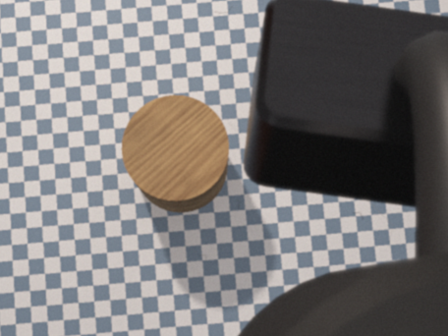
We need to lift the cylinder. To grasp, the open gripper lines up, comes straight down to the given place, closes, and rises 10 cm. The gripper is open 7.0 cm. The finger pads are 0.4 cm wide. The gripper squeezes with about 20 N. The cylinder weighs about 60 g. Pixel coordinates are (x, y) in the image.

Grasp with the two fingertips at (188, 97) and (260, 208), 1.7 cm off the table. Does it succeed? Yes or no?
No
